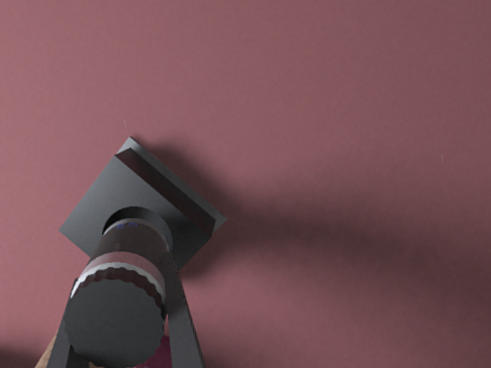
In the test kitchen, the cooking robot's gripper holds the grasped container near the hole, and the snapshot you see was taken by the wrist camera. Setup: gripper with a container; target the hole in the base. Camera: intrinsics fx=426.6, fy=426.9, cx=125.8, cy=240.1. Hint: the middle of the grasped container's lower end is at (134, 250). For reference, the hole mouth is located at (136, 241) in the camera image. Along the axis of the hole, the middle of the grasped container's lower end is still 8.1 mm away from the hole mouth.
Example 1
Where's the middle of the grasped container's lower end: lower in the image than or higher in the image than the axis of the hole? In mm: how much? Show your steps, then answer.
Leading end at (134, 250), hole at (136, 241)
Gap along the axis ≈ 8.1 mm
Pushed straight in, it lands at (137, 245)
Its miss has a component of 3.9 px down in the image
Scale that way ≈ 1.7 px/mm
Offset = 3.9 / 1.7 = 2.3 mm
=> lower, 2.3 mm
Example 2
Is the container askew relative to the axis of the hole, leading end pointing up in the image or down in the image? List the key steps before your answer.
Leading end at (134, 250)
50 mm back along its center line: (124, 286)
If it were straight, that would be at (104, 290)
The difference has a component of 5.5 px up in the image
At about 2.12 px/mm, that's 5.5 / 2.12 = 2.6 mm
Its tail end leans asin(2.6 / 50) = 3° that way, so its leading end points down in the image
=> down
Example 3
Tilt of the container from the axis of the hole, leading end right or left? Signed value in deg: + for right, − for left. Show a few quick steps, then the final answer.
Leading end at (134, 250)
50 mm back along its center line: (124, 286)
If it were straight, that would be at (104, 290)
The difference has a component of 18.9 px right
At about 2.26 px/mm, that's 18.9 / 2.26 = 8.4 mm
Its tail end leans asin(8.4 / 50) = 10° that way, so its leading end points left
=> -10
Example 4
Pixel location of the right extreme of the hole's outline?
(172, 245)
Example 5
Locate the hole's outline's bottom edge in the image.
(136, 275)
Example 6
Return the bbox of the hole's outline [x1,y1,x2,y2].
[101, 206, 172, 275]
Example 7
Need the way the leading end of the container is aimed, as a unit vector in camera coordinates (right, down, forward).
[0.10, -0.28, 0.95]
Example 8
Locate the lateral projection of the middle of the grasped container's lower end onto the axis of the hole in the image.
(132, 246)
